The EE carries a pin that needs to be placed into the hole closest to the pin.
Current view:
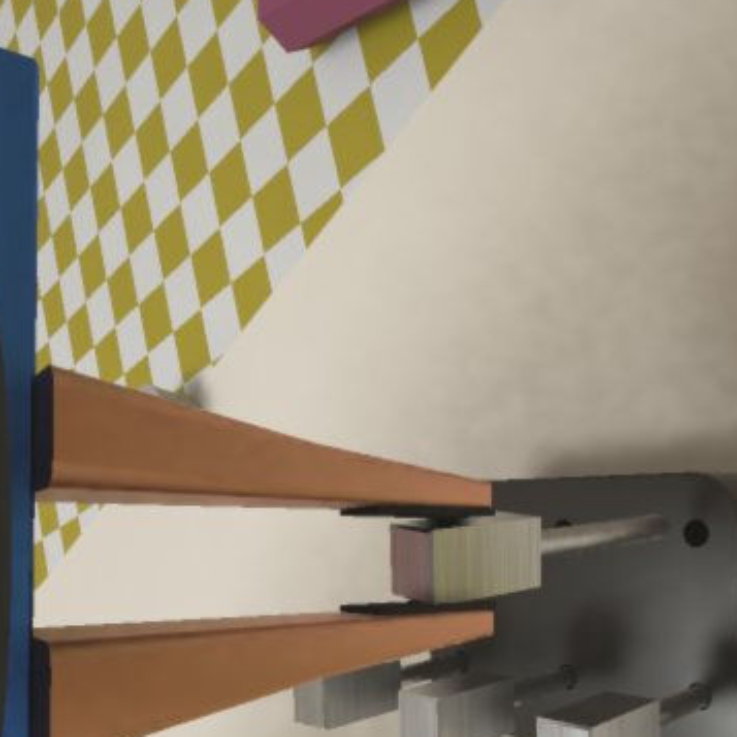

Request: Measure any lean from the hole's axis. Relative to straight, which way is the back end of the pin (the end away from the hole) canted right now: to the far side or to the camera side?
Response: Far side
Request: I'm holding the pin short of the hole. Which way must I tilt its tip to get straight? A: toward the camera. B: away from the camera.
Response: B
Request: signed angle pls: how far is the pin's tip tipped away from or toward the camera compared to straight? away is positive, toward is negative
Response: -10°
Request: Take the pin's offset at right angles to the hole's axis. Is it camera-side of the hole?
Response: No.
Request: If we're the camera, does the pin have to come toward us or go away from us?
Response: toward us
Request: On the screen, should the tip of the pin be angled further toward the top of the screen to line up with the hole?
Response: No
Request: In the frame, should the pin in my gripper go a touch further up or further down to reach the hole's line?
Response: down
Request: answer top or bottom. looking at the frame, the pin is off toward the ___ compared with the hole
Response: top
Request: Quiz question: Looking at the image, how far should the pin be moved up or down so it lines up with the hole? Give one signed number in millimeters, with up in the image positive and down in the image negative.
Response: -2.2 mm
